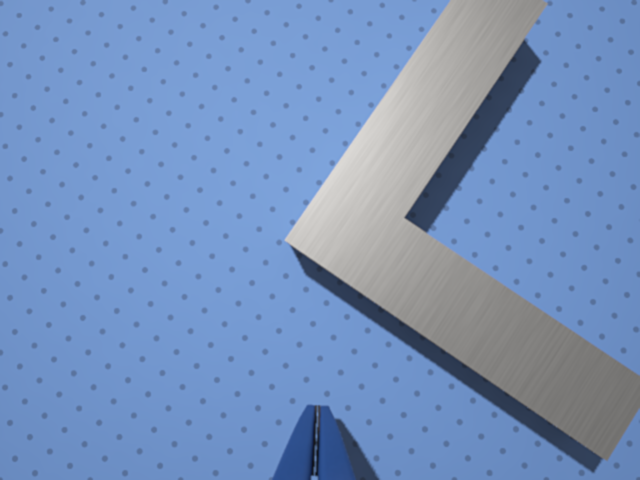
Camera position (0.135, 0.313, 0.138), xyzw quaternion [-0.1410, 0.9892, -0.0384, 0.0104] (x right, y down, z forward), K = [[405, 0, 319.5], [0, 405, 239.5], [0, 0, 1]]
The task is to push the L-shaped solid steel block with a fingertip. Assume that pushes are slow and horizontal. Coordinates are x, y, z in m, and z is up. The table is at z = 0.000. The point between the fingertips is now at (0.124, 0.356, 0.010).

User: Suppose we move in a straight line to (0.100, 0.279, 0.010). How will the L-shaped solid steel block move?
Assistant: It slides along with almost no turn.

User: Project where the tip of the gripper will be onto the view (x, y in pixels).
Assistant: (458, 200)

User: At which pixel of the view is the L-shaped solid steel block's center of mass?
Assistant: (446, 217)
